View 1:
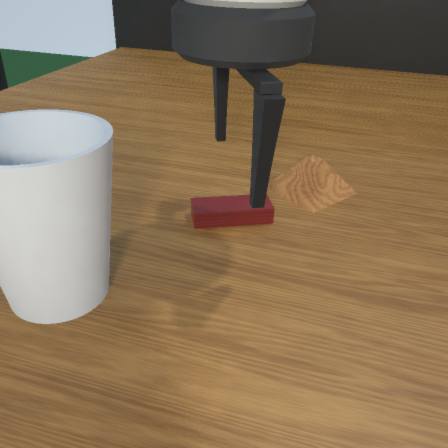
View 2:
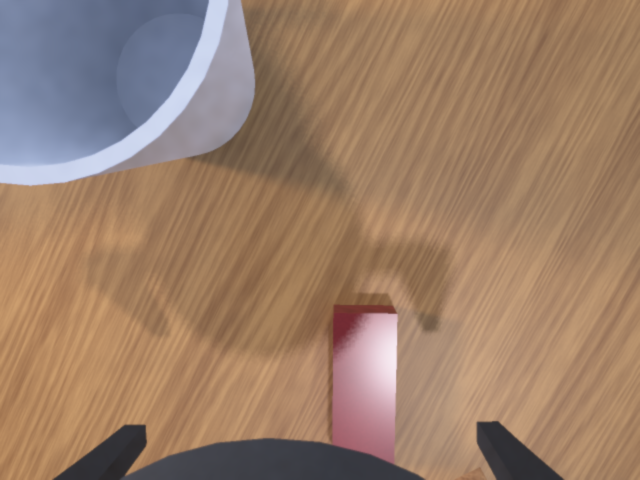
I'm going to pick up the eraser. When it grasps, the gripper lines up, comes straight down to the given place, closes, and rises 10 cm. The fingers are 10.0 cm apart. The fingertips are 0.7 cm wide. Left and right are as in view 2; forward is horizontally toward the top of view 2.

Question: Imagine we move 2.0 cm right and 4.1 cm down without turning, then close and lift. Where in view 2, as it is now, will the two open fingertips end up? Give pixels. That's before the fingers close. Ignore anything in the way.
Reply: (239, 381) and (498, 378)

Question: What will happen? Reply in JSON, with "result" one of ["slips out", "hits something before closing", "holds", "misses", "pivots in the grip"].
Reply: {"result": "holds"}

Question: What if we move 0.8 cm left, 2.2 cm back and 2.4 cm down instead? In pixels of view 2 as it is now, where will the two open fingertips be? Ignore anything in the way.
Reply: (153, 455) and (432, 453)

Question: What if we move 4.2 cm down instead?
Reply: (188, 379) and (444, 375)

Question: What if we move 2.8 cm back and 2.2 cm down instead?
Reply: (173, 478) and (455, 477)

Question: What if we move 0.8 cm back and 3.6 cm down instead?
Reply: (184, 404) and (447, 401)
